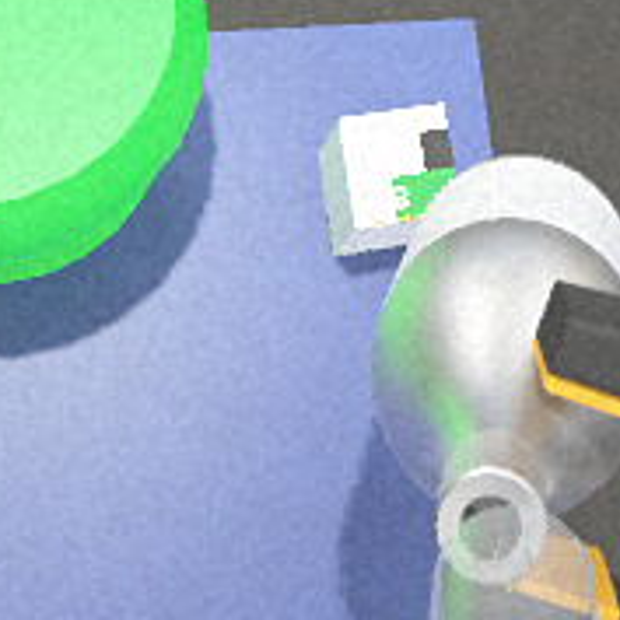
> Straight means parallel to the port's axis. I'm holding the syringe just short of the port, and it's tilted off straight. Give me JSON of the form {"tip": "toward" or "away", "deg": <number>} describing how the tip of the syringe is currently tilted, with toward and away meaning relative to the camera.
{"tip": "toward", "deg": 3}
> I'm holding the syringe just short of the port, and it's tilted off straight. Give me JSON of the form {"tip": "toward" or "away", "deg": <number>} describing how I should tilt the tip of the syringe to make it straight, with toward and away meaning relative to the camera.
{"tip": "away", "deg": 3}
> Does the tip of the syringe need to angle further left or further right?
Further right
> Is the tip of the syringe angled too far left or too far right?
Too far left
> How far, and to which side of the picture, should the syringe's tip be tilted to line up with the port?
3° to the right
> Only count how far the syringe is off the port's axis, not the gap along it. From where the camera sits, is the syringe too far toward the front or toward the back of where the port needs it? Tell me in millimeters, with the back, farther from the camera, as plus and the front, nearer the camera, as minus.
-3.4 mm
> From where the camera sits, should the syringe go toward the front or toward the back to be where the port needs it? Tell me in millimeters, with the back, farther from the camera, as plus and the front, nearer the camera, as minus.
+3.4 mm
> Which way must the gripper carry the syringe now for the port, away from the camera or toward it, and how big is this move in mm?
Away from the camera, 3.4 mm.
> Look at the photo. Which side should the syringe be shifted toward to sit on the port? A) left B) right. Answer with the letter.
A
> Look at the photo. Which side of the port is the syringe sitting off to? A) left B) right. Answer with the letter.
B
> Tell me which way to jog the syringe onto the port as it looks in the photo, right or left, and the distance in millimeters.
Left, 2.6 millimeters
